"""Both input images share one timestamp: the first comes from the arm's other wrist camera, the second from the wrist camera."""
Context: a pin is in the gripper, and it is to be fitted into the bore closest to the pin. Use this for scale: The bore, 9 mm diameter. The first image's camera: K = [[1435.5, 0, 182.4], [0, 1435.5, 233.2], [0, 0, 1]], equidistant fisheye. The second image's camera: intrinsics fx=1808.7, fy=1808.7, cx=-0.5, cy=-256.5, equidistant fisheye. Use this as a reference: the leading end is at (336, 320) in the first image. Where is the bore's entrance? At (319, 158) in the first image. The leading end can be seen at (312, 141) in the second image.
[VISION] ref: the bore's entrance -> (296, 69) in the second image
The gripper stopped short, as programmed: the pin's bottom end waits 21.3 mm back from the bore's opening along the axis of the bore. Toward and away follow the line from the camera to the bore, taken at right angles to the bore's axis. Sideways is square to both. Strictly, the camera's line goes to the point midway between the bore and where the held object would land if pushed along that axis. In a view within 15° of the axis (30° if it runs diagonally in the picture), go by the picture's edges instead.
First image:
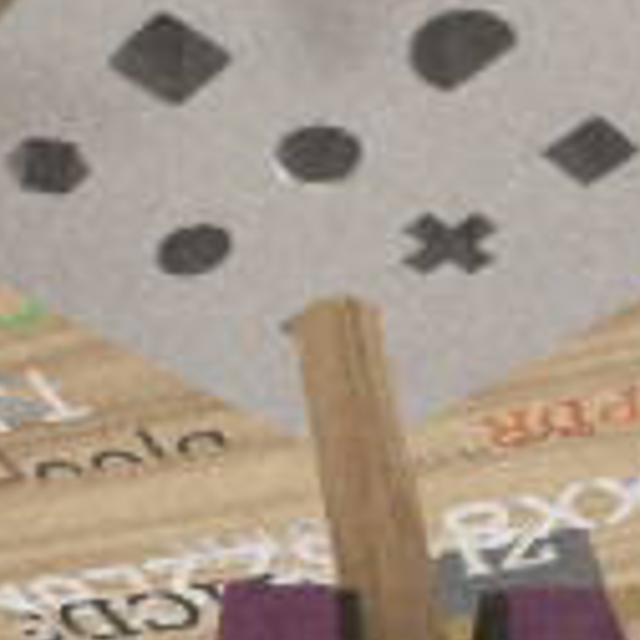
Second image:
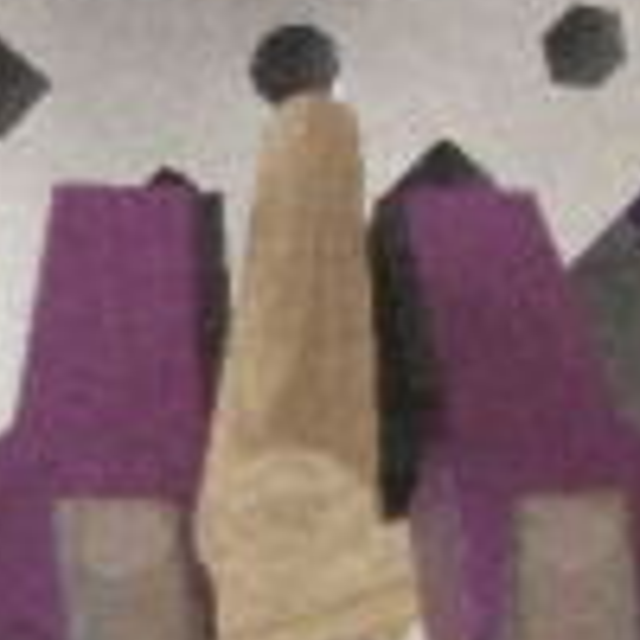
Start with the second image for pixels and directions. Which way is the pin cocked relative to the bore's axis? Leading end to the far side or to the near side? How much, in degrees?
Far side, 9°

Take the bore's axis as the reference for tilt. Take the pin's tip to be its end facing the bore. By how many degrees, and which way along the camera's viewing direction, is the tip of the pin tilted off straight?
9° away from the camera

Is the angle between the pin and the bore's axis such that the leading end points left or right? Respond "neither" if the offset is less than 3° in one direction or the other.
Right
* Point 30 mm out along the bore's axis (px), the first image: (324, 391)
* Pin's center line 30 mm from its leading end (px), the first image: (391, 610)
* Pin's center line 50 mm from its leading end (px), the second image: (300, 345)
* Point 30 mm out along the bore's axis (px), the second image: (342, 184)
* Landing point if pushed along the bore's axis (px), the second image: (282, 65)
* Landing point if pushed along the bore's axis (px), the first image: (331, 161)
